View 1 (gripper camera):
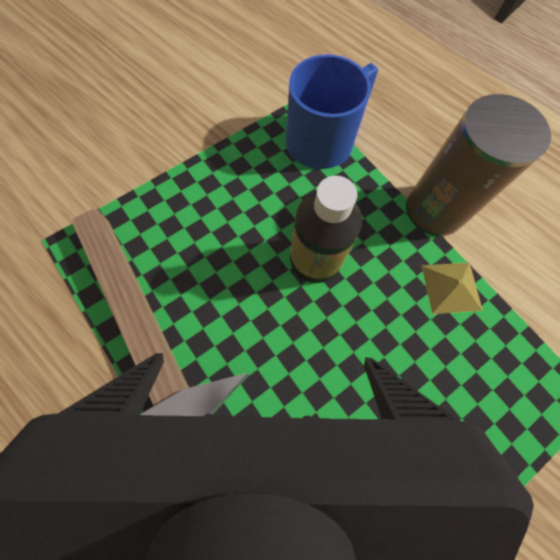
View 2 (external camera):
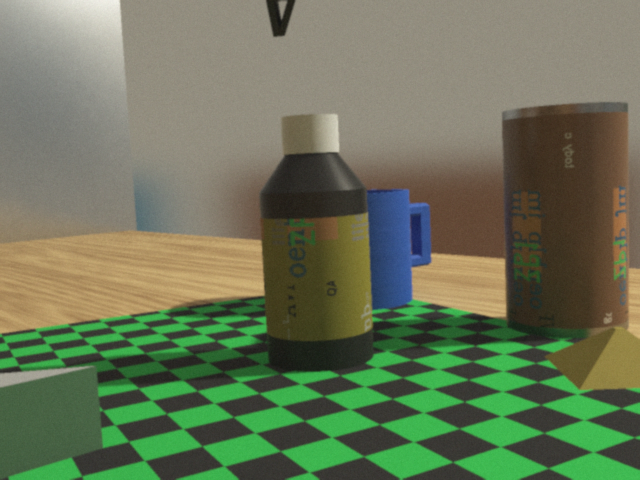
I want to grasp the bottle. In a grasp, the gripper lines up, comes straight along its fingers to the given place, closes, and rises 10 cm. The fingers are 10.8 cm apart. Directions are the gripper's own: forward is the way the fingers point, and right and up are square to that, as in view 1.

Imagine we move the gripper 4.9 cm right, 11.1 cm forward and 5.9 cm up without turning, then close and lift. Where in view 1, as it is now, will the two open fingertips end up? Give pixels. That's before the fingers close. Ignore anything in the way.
(263, 212) and (402, 216)

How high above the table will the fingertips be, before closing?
9.3 cm

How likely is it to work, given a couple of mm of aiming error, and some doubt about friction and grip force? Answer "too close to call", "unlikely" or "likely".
likely

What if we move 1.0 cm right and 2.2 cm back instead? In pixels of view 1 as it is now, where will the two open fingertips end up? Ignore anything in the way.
(169, 384) and (395, 388)

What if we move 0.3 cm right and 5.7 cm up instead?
(158, 255) and (383, 261)

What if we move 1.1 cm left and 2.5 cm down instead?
(147, 394) and (339, 398)

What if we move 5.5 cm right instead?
(266, 359) and (464, 363)
